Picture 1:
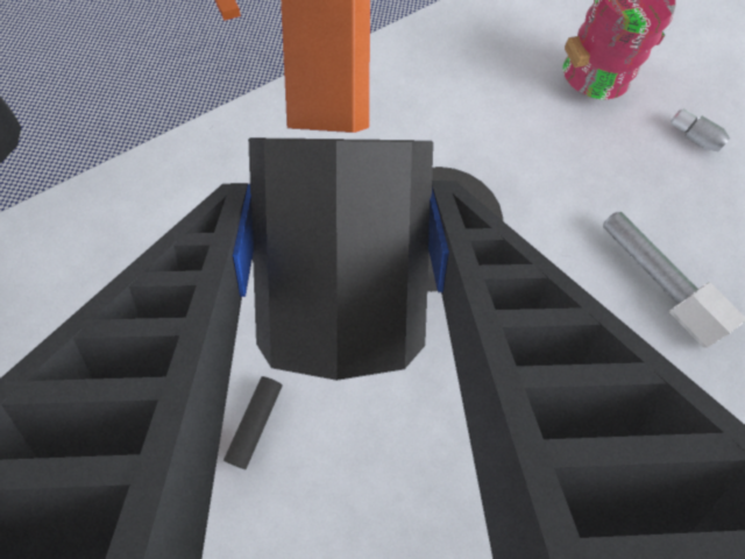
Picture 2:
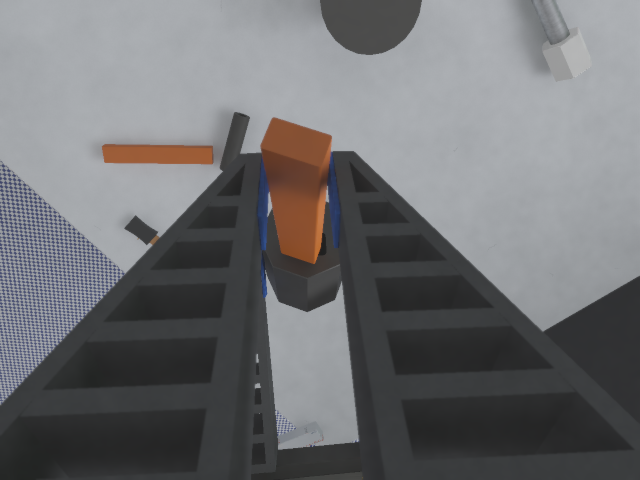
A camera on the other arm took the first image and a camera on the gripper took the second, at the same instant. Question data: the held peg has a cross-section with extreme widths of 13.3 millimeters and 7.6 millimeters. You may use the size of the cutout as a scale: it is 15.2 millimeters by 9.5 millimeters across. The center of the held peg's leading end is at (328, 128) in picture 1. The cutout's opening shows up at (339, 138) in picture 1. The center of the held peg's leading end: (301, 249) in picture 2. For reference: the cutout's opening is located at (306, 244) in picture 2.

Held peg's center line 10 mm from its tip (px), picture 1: (327, 68)
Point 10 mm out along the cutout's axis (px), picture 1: (339, 82)
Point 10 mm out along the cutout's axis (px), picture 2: (306, 232)
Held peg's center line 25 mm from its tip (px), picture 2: (300, 228)
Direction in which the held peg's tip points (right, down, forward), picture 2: [-0.03, 0.29, 0.96]
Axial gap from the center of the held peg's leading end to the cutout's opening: 1.9 mm
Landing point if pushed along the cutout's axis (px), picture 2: (301, 251)
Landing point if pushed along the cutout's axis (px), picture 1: (328, 138)
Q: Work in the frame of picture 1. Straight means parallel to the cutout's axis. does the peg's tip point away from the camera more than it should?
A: yes
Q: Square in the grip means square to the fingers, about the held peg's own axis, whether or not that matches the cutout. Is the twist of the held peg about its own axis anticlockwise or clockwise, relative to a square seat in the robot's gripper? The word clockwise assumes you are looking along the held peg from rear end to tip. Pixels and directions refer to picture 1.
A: Clockwise
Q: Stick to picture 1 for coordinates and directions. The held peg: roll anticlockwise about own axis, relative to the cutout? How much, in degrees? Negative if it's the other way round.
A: -21.1
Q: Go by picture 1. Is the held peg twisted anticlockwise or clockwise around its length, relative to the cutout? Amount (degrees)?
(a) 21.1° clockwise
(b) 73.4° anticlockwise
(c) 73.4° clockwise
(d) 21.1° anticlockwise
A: a
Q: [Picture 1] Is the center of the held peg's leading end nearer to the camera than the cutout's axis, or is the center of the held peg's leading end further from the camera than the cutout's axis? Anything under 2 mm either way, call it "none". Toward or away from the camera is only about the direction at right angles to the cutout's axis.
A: Nearer
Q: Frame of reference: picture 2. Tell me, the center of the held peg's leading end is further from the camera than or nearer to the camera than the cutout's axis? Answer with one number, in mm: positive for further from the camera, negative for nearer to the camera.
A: -2.8
